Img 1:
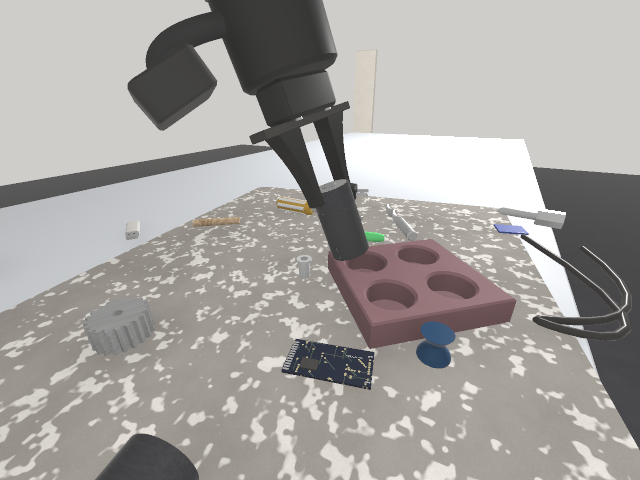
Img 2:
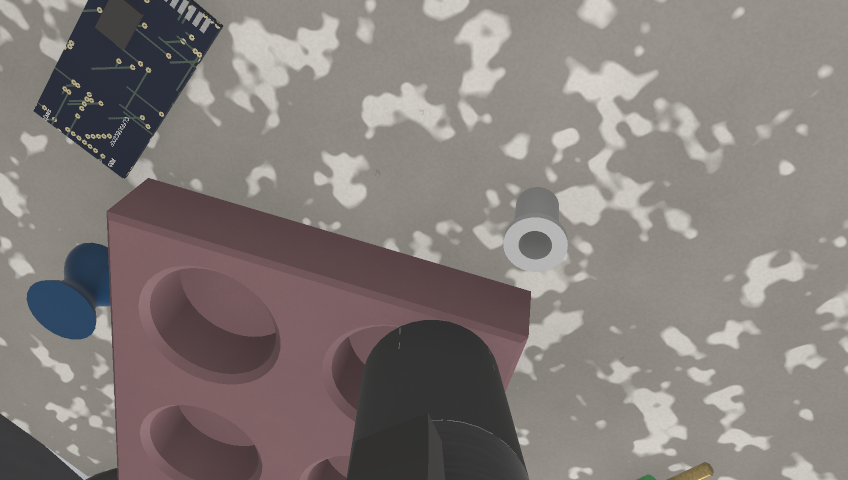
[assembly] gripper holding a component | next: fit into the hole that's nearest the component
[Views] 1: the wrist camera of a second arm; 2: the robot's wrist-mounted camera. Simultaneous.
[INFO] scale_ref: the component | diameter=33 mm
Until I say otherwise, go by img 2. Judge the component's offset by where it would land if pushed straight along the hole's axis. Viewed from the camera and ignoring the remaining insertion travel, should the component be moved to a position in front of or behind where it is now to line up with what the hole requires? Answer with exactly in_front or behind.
behind
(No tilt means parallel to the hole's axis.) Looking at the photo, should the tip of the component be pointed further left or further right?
It should be pointed further right.
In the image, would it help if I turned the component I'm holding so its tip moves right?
Yes
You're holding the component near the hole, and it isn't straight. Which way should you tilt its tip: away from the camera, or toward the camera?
toward
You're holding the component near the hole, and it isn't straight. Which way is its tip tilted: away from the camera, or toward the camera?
away
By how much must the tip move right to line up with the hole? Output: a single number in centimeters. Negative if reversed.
-0.9
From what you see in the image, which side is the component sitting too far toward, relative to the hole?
The right
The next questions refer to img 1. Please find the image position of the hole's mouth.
(365, 260)
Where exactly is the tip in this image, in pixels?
(350, 251)
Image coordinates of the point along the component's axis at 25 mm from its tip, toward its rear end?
(342, 225)
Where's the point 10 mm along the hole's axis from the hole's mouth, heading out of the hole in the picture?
(365, 250)
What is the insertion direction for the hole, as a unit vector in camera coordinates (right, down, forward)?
[0.01, 0.91, 0.42]
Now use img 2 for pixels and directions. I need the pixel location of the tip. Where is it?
(430, 382)
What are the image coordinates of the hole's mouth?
(394, 384)
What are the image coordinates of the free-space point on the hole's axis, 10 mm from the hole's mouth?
(385, 412)
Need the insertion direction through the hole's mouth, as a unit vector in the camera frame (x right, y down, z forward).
[0.17, -0.51, 0.84]
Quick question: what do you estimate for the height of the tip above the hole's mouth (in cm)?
0.7
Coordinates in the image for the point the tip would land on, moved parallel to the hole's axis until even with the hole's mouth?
(435, 364)
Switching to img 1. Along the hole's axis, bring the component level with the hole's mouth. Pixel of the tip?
(350, 257)
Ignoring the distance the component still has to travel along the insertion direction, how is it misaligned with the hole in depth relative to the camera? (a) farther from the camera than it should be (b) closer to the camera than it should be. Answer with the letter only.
a
